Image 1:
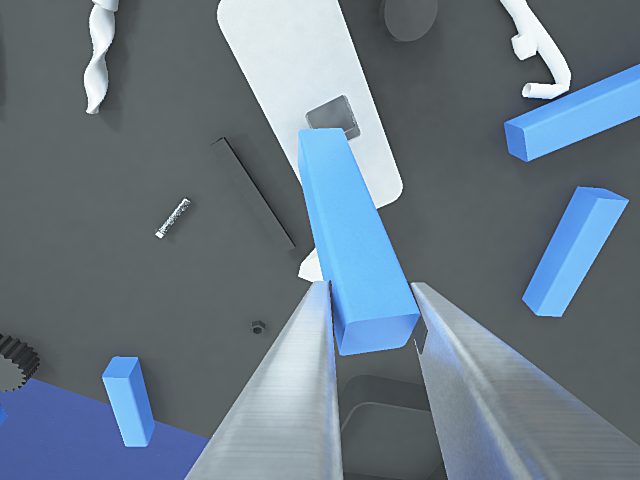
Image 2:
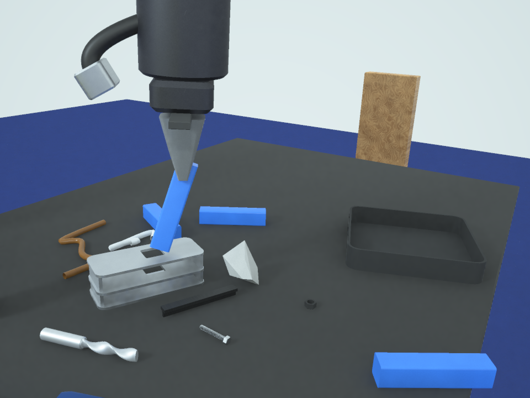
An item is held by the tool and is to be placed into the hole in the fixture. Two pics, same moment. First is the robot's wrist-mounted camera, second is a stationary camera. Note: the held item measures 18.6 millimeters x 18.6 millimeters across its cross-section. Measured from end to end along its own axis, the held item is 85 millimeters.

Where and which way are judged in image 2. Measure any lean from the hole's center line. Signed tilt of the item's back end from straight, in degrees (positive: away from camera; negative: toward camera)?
+6°
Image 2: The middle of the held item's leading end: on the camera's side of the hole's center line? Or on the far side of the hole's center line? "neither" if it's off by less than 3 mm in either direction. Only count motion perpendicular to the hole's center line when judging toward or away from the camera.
Camera's side
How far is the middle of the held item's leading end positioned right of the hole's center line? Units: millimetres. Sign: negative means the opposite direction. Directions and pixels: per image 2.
7.2
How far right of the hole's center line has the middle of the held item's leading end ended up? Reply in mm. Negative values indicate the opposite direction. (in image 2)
7.2
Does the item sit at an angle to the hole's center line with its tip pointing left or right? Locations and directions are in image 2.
Left
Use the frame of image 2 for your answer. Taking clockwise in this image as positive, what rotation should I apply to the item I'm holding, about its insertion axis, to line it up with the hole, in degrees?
-26°
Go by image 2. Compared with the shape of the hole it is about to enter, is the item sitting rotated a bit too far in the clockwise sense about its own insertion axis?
Yes
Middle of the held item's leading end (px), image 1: (319,148)
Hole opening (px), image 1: (333,125)
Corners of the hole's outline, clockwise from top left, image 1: (303,113), (345,93), (362,135), (322,154)
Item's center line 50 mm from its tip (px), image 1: (346,235)
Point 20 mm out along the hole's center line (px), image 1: (338,135)
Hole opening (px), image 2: (152,252)
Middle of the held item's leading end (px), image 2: (160,246)
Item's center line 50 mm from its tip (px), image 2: (176,197)
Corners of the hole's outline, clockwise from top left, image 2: (139,250), (158,246), (165,254), (146,258)
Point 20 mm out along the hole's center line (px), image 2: (151,233)
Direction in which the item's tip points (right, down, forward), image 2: [-0.34, 0.93, 0.16]
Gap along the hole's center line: 8.8 mm
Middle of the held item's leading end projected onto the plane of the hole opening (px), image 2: (160,255)
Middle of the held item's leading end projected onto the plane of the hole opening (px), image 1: (318,143)
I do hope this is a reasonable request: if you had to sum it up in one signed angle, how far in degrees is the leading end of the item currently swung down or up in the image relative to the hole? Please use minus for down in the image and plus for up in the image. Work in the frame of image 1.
+18°
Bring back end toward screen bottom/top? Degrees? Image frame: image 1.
Toward screen top, 18°
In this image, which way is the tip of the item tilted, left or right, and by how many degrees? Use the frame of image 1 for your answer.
Left, 7 degrees
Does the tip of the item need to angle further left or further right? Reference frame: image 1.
Further right
